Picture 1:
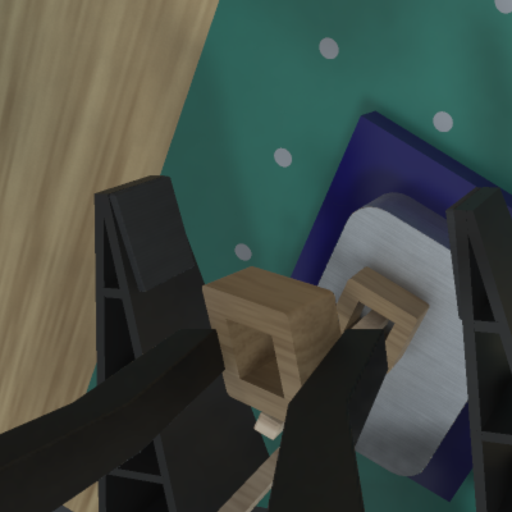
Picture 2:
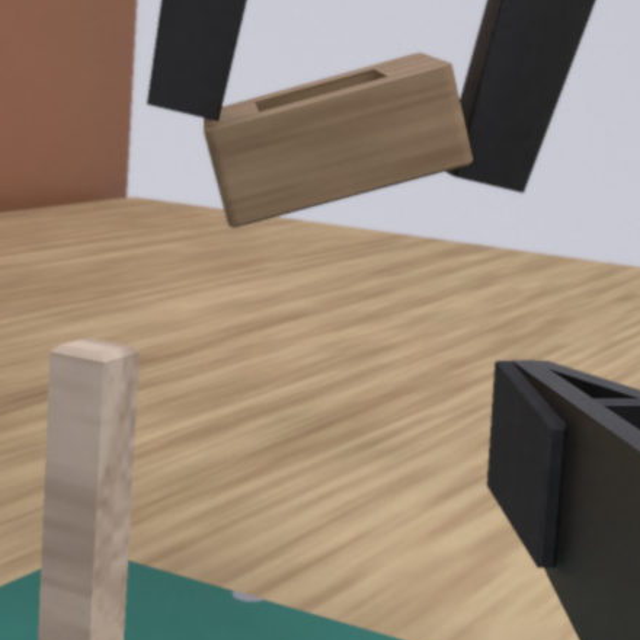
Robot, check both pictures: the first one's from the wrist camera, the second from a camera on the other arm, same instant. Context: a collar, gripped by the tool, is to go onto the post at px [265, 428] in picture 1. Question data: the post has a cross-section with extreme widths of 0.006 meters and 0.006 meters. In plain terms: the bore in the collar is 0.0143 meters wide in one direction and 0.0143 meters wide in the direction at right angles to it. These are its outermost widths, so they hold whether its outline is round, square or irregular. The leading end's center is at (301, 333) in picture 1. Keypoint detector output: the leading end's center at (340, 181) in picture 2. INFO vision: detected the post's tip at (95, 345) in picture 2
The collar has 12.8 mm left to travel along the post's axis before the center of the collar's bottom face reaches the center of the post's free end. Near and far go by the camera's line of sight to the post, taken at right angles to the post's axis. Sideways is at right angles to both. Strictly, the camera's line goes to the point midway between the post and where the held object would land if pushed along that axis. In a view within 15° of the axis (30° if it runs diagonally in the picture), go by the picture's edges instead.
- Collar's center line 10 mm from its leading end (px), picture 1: (257, 356)
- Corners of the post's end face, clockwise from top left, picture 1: (260, 417), (276, 426), (270, 438), (254, 429)
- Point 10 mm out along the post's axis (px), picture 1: (238, 454)
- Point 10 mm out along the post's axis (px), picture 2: (100, 238)
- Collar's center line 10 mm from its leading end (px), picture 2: (319, 94)
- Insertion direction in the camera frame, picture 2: [-0.06, 0.96, 0.26]
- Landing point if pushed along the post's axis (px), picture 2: (330, 291)
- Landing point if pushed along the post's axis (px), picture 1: (334, 305)
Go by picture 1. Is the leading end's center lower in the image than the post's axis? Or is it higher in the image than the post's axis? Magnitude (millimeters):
Higher, 10.7 mm
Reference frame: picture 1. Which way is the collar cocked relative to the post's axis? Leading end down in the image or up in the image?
Down
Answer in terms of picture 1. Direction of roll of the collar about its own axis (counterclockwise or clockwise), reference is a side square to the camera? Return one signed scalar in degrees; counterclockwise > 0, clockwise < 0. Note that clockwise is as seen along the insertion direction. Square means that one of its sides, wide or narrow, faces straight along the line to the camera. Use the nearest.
-32
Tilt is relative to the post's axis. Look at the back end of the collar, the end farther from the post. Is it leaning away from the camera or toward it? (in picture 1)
Away
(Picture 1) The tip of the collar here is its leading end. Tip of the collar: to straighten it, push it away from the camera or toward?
Away
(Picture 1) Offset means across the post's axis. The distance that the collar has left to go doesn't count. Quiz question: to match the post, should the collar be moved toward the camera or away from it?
Away from it
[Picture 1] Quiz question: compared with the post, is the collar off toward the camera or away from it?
Toward it
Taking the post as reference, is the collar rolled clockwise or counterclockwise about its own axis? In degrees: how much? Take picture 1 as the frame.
Counterclockwise, 30°
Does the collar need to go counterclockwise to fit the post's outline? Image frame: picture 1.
No
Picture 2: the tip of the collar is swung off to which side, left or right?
right
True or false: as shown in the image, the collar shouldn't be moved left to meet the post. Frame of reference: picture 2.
False
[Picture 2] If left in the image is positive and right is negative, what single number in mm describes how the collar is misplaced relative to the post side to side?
-23.8 mm
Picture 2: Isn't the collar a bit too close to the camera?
No
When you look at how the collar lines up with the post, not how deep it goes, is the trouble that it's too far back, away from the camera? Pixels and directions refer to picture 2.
Yes
